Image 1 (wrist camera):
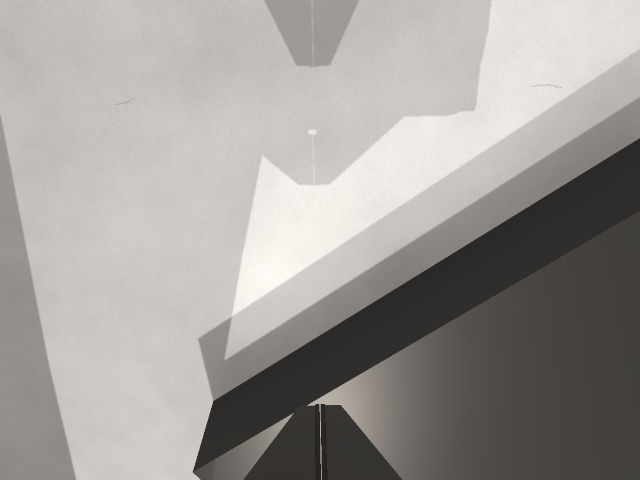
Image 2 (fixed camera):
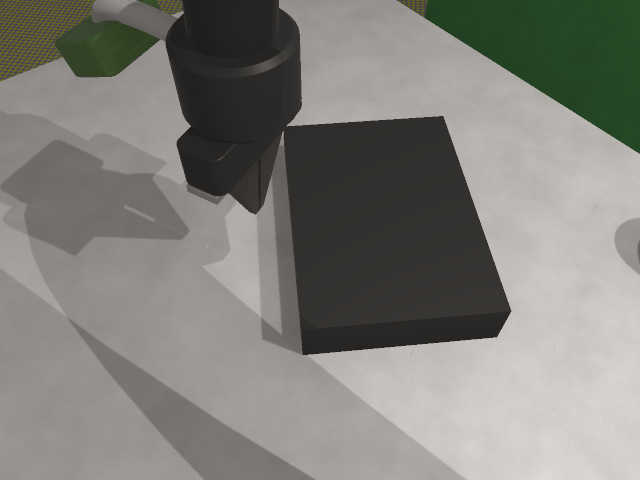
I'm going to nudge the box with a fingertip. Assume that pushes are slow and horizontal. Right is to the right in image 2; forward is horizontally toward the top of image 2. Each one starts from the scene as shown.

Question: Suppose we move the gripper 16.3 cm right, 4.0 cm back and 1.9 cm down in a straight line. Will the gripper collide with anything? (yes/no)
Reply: no

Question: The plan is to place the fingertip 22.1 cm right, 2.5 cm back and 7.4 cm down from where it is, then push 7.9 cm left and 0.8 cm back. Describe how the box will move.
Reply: It slides, and turns clockwise by about 15° (seen from above).

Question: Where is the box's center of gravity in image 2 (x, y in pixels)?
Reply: [380, 222]

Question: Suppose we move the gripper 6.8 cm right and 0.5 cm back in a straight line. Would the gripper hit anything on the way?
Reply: No.

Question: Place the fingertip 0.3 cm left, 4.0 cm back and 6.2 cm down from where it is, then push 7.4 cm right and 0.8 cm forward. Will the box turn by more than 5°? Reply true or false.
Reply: true

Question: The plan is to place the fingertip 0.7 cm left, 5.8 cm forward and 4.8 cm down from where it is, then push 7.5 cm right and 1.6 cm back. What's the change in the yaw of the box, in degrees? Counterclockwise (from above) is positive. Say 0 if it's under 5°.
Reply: 0

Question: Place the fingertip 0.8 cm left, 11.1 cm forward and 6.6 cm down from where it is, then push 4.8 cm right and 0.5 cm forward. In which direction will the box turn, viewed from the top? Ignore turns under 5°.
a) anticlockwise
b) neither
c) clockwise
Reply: c
